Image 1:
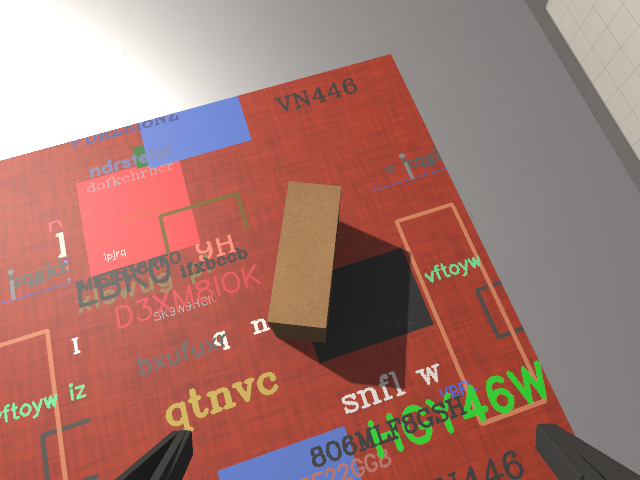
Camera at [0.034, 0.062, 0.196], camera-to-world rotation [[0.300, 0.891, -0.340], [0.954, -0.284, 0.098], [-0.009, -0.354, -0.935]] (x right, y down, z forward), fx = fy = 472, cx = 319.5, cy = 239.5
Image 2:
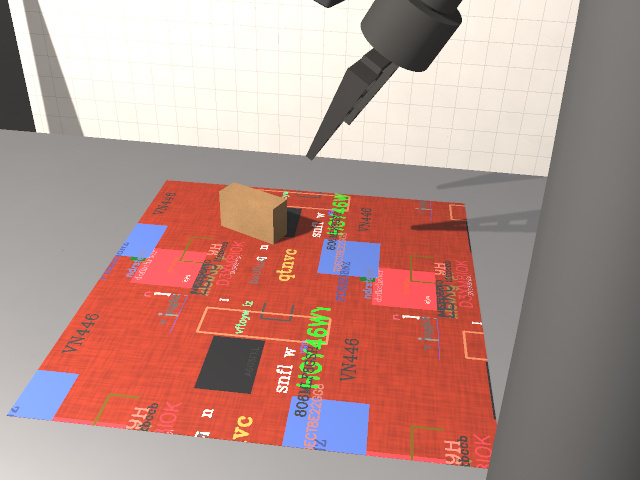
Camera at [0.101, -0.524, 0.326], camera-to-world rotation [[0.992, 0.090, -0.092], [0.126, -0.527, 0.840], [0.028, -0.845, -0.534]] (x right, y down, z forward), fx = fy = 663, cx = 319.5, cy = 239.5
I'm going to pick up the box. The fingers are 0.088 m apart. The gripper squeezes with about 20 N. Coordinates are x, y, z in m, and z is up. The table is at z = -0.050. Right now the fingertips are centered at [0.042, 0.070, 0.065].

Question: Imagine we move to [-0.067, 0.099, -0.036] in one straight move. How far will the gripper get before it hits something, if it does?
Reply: All the way

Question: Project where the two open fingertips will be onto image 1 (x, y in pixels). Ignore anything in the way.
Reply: [252, 207] and [414, 204]

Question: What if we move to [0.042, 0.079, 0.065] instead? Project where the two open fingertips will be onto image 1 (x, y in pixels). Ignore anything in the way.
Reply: [228, 430] and [568, 424]

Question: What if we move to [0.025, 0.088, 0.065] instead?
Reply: [246, 356] and [569, 350]
